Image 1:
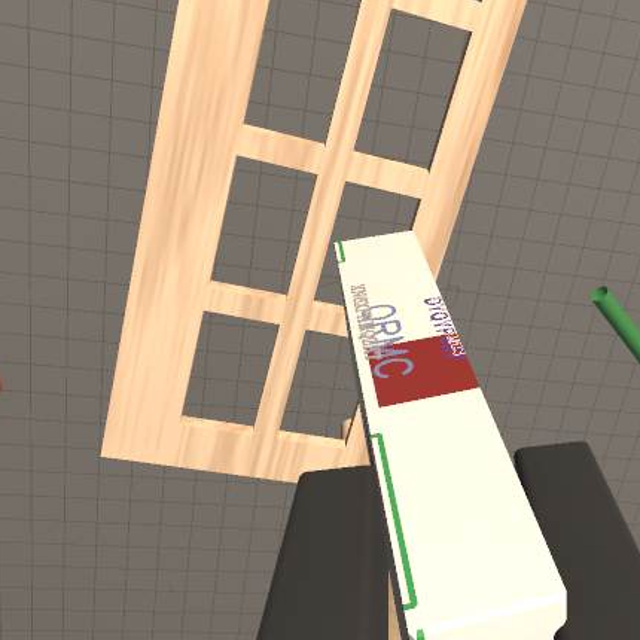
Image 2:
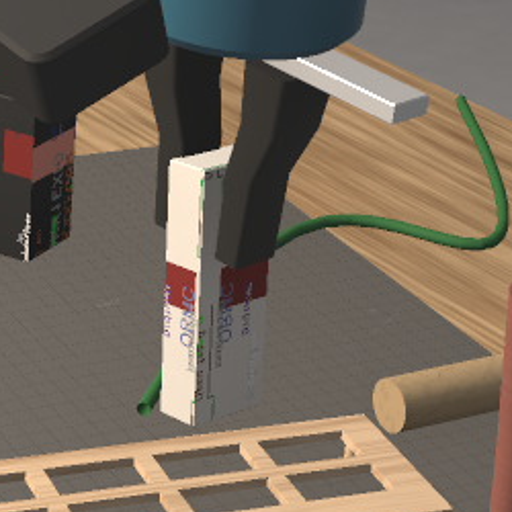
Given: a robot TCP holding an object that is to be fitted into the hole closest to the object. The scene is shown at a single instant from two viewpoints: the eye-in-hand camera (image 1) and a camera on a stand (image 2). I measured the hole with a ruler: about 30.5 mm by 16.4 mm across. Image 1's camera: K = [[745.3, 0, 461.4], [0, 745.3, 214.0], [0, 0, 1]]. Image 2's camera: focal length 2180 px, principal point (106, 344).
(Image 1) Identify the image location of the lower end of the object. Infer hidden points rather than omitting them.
(381, 301)

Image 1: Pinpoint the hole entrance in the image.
(365, 254)

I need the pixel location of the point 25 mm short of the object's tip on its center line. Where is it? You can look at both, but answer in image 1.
(402, 376)

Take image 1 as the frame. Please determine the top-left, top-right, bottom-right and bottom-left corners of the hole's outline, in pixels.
(345, 180), (421, 198), (384, 321), (311, 307)

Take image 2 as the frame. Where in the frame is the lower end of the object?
(210, 408)

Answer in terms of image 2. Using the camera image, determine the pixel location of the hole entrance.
(205, 461)

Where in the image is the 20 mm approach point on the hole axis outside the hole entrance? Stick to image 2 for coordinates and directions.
(211, 405)

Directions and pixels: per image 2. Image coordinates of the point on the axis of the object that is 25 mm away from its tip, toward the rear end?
(214, 334)

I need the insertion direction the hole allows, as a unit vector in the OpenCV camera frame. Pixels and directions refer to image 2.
[-0.06, 0.89, 0.45]

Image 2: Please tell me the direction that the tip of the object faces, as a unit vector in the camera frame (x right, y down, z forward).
[-0.02, 0.93, 0.37]

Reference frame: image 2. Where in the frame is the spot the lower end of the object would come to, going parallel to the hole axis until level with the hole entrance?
(206, 456)

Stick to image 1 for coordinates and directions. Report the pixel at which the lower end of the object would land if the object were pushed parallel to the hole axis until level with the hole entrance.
(378, 263)

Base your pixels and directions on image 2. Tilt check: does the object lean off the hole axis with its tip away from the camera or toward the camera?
toward

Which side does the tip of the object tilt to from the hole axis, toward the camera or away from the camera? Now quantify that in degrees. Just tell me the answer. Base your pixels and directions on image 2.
toward, 4.9°

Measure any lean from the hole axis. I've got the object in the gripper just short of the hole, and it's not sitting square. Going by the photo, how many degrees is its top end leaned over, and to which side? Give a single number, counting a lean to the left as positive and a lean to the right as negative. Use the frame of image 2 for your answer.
2.4°

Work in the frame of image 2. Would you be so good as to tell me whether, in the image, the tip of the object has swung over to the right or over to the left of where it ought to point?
It has swung 2.4° over to the right.

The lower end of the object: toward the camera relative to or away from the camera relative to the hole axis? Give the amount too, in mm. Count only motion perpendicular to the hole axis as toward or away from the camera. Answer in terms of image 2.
away, 3.5 mm

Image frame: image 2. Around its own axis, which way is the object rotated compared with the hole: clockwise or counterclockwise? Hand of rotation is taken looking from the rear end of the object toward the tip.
counterclockwise

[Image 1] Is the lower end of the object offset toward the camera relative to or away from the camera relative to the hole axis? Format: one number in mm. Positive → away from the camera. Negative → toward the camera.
+2.4
